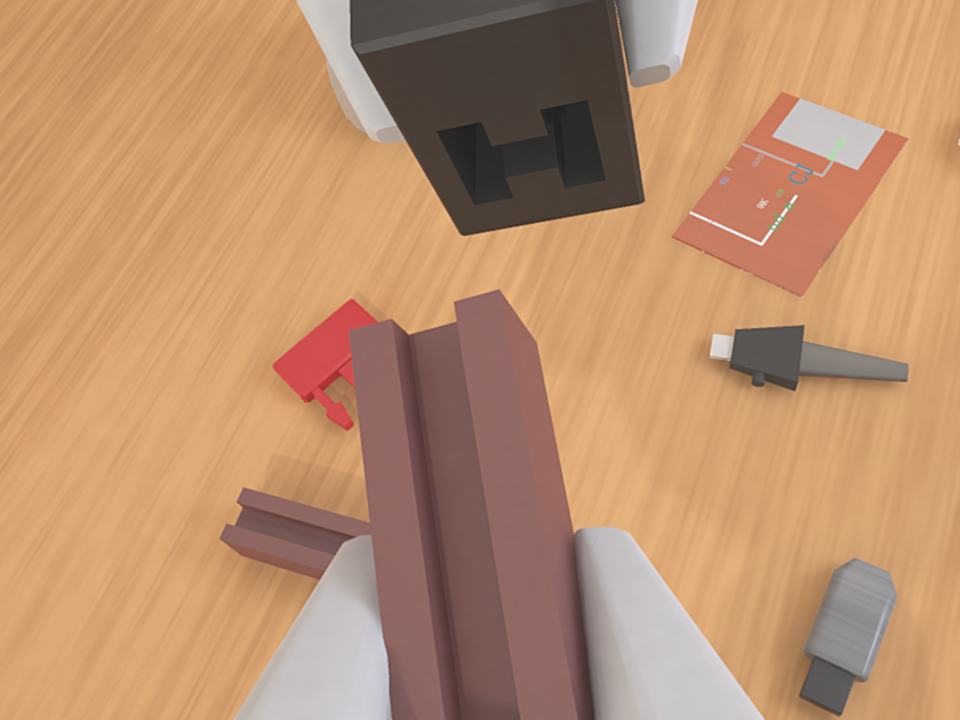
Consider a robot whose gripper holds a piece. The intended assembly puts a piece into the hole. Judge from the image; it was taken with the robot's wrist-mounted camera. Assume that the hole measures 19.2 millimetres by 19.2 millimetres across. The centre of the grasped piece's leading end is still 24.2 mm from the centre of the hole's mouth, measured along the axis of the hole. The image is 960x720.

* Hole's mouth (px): [525, 157]
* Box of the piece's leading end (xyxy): [355, 290, 533, 375]
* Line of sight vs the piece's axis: 67.0°
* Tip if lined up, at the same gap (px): [542, 323]
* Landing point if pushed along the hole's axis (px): [438, 171]

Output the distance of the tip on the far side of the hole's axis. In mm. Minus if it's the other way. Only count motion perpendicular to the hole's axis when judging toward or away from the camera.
1.8

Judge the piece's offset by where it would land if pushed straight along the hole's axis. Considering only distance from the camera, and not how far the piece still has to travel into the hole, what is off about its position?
It is too far from the camera

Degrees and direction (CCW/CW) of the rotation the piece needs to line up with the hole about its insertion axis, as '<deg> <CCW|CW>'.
2.5 CW

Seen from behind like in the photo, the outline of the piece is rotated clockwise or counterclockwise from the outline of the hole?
counterclockwise

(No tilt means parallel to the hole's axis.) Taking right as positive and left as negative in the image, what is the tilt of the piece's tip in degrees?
-5.1°

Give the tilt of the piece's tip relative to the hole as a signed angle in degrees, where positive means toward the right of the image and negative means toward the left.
-5.1°

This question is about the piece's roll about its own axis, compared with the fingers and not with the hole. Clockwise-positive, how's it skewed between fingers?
-16.0°

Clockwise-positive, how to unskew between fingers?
+16.0°

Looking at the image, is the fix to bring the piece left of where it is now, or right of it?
The fix is to bring it right.

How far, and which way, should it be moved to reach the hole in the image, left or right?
11.9 mm right
